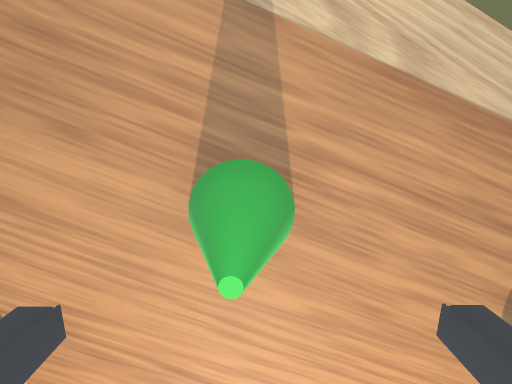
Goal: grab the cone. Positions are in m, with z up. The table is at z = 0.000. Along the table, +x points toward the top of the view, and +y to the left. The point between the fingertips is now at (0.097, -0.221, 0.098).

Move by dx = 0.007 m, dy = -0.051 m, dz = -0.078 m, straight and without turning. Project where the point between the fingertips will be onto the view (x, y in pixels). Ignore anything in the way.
(342, 213)

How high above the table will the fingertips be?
0.020 m

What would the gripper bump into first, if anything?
The cone

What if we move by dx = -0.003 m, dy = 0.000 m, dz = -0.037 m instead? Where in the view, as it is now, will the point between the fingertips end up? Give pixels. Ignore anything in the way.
(252, 266)
